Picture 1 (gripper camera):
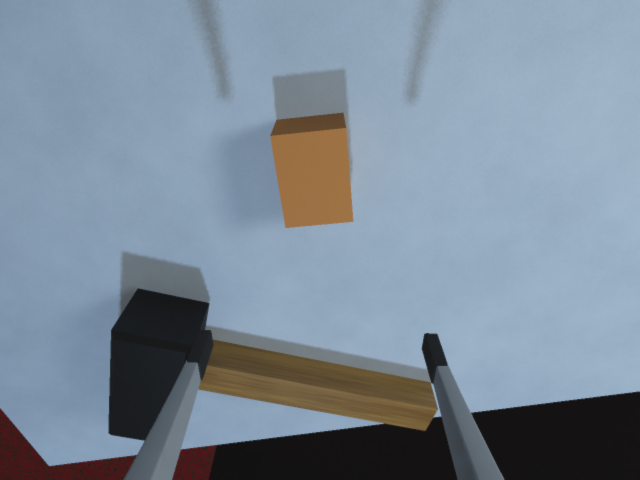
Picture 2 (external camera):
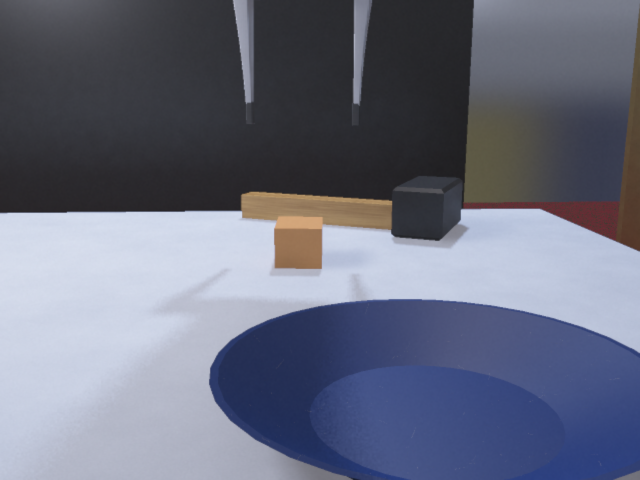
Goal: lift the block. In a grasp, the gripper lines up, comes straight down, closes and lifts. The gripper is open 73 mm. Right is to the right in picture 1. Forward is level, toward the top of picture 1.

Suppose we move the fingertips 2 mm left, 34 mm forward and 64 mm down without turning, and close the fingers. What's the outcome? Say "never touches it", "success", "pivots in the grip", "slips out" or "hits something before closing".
never touches it

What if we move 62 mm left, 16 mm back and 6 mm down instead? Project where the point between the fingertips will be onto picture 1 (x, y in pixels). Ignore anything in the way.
[154, 359]

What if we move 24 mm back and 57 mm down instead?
[319, 295]

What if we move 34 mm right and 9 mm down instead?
[410, 323]

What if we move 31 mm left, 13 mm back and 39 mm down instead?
[248, 300]

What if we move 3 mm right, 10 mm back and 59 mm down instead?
[325, 269]

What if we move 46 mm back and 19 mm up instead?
[317, 473]

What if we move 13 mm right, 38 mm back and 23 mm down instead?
[347, 367]

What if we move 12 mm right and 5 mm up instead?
[352, 350]
